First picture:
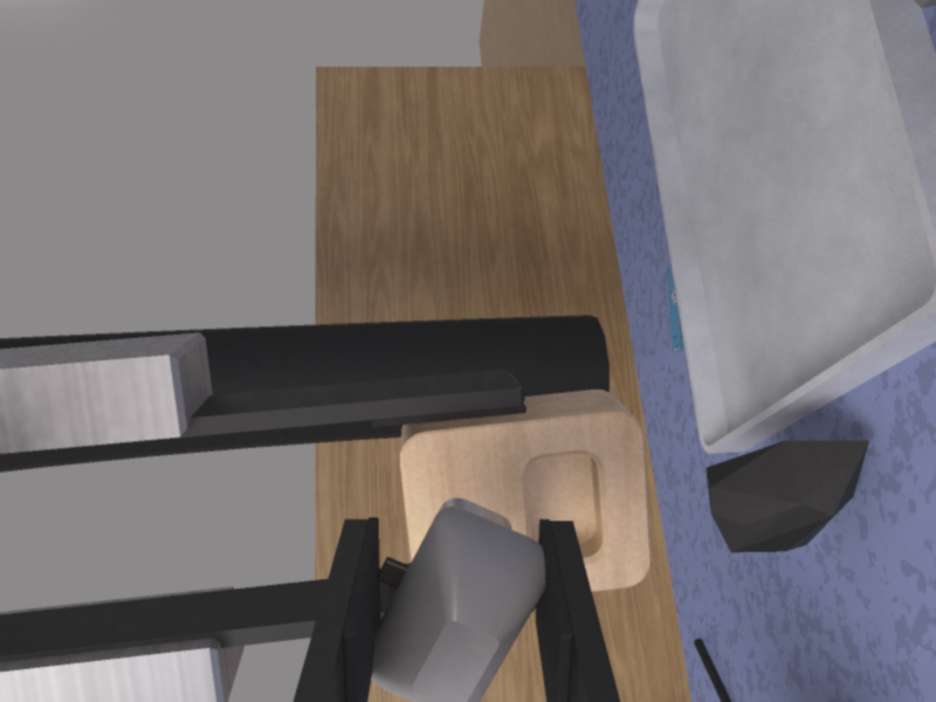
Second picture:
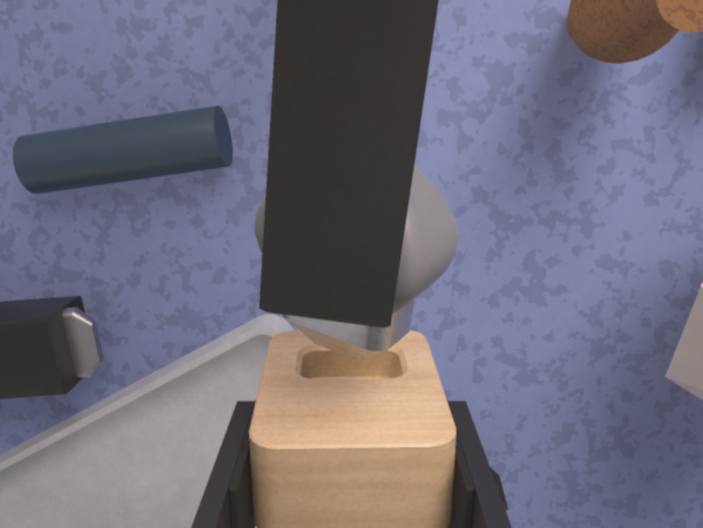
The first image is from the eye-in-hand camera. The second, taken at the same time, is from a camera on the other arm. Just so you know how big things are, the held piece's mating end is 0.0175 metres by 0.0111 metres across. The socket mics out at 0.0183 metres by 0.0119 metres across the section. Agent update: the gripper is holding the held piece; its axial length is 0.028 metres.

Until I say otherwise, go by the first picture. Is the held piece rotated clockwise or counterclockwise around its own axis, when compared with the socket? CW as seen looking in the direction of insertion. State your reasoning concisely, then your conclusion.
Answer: Across its tip, its midline runs from (440, 535) to (473, 550)
Matched to the socket, that would run from (439, 544) to (475, 541)
So it's rolled about 31° clockwise
=> Clockwise
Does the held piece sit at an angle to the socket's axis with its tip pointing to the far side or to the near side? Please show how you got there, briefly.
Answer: Tip at (457, 543)
20 mm back along its center line: (456, 623)
If it were straight, that would be at (464, 607)
The difference has a component of 13.6 px to the far side
At about 7.35 px/mm, that's 13.6 / 7.35 = 1.9 mm
Its rear end leans asin(1.9 / 20) = 5° that way, so its tip points to the near side
=> Near side
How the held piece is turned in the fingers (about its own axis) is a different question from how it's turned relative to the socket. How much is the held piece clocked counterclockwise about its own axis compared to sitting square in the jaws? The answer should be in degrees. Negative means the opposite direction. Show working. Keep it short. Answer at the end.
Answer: Across its tip, its midline runs from (440, 535) to (473, 550)
Square in the fingers, that would run from (438, 542) to (475, 543)
So it's rolled about 25° clockwise
=> -25
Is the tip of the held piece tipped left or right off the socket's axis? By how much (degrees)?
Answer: Right, 5°
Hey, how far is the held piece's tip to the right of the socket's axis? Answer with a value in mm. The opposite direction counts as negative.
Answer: -17.8
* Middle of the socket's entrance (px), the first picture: (565, 510)
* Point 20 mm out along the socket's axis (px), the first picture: (590, 561)
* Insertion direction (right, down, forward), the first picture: [-0.06, -0.18, 0.98]
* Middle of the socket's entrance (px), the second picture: (351, 360)
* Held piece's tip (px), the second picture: (343, 344)
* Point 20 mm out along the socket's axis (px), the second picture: (351, 255)
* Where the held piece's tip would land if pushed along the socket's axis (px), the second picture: (343, 415)
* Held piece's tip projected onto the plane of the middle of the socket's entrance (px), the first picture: (454, 512)
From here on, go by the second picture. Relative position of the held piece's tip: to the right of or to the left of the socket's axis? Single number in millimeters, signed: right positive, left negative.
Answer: -1.3
